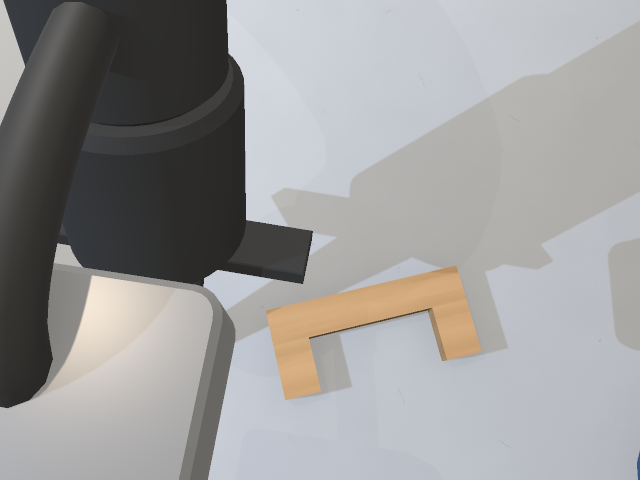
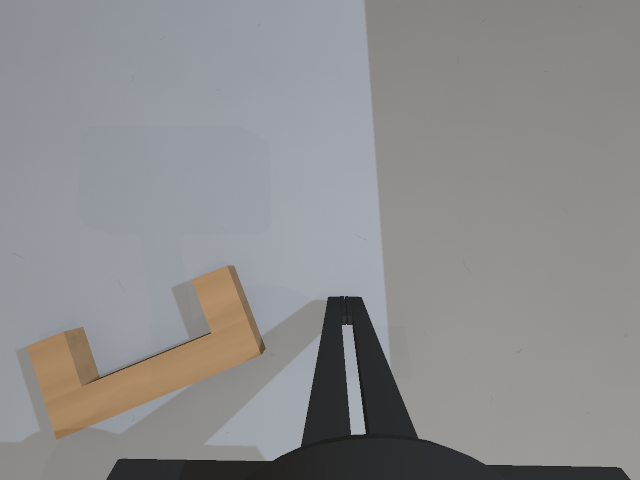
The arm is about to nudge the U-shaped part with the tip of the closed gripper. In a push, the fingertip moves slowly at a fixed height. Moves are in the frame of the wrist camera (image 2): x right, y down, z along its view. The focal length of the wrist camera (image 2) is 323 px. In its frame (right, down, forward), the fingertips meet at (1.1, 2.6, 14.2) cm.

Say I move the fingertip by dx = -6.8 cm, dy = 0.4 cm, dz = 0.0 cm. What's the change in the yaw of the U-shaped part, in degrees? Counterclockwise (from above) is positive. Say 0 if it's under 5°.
14

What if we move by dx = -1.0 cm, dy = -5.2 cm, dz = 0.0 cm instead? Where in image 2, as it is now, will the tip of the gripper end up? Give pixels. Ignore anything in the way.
(322, 181)
